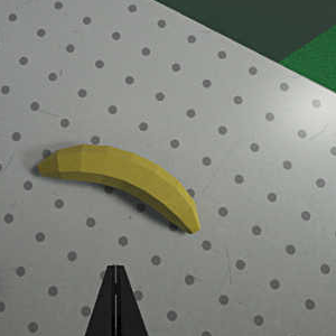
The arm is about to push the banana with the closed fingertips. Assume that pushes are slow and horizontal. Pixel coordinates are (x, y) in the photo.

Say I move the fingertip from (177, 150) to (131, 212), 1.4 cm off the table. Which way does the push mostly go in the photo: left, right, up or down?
down

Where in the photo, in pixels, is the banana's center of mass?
(124, 177)

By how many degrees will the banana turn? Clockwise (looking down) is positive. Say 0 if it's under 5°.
39
